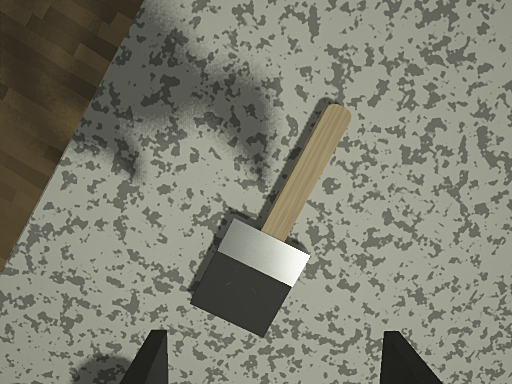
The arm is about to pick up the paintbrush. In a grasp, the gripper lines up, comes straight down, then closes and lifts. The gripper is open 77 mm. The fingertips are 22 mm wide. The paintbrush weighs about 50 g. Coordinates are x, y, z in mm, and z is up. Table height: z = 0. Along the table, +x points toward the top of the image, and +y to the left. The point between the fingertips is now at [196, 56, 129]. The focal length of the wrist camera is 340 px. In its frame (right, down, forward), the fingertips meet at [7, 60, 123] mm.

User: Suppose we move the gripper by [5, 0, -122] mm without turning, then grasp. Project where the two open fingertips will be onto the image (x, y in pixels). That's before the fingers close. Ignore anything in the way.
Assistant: [208, 240] and [316, 242]

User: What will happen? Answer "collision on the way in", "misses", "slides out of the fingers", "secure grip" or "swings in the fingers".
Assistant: secure grip

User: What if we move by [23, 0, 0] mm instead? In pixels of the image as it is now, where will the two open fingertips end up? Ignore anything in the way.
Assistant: [164, 297] and [385, 299]

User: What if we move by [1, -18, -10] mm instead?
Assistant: [220, 337] and [417, 338]
